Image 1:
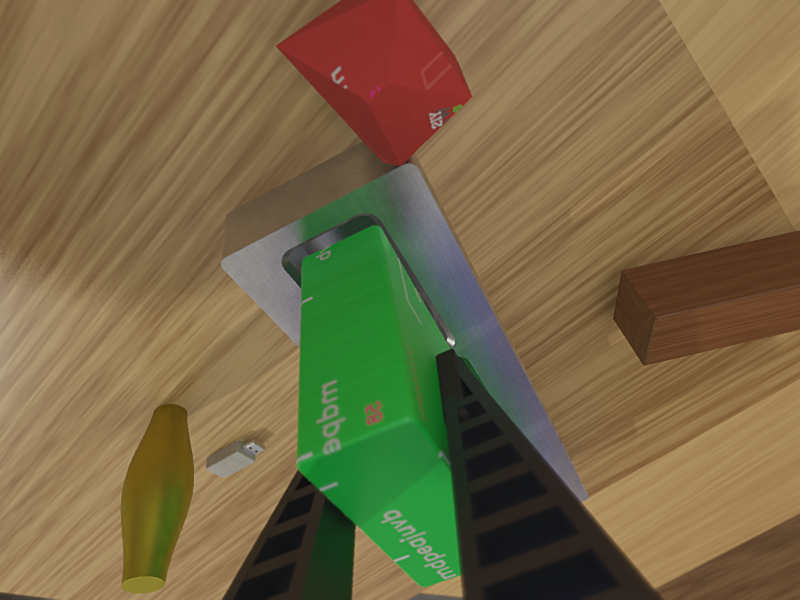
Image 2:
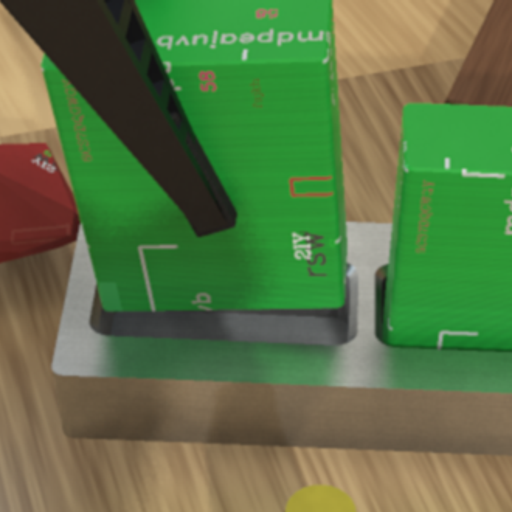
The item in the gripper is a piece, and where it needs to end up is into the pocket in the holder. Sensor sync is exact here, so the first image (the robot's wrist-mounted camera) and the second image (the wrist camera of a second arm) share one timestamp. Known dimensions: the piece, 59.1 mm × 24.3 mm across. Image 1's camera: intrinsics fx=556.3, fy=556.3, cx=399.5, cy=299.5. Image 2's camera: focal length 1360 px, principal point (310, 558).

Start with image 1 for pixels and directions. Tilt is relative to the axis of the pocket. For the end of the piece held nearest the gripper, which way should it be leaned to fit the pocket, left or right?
right

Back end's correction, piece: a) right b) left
a

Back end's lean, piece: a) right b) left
b

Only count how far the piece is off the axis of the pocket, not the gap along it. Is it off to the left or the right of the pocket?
right

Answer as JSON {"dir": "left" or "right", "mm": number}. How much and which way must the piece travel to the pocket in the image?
{"dir": "left", "mm": 2.0}

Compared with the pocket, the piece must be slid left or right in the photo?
Left

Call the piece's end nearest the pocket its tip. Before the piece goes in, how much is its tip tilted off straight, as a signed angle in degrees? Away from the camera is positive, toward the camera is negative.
+5°

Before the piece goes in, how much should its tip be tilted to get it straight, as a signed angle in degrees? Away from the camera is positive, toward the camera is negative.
-5°
